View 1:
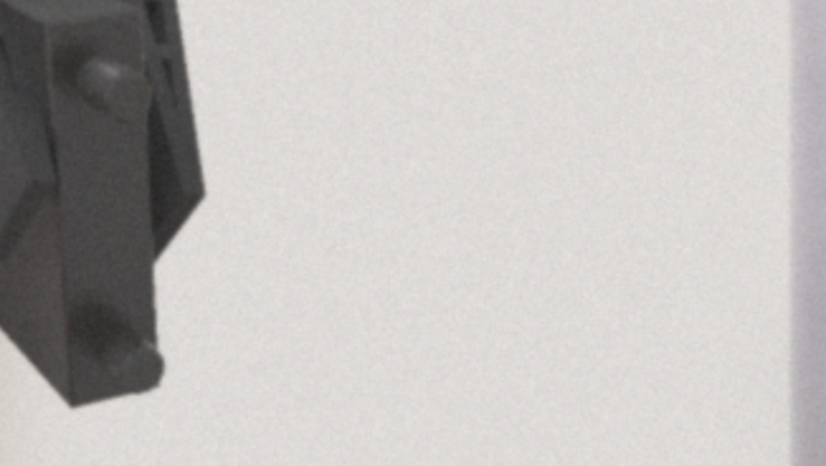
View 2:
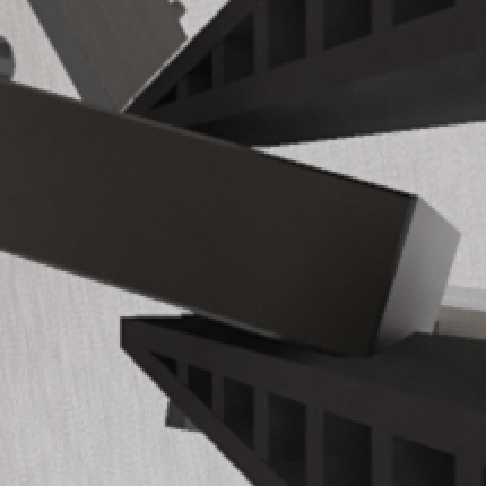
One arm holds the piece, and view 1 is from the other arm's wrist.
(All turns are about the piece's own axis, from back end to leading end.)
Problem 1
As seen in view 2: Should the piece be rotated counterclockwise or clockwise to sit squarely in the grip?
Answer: counterclockwise

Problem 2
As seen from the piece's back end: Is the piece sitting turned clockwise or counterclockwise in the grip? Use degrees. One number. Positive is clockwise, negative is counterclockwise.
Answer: 16.2

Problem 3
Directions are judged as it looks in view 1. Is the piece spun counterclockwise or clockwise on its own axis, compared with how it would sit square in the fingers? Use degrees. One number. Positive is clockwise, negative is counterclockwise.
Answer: -16.2

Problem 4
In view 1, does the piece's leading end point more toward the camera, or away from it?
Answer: toward

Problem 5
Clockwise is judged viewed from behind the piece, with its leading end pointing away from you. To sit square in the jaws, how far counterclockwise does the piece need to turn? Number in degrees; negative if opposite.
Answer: 16.2
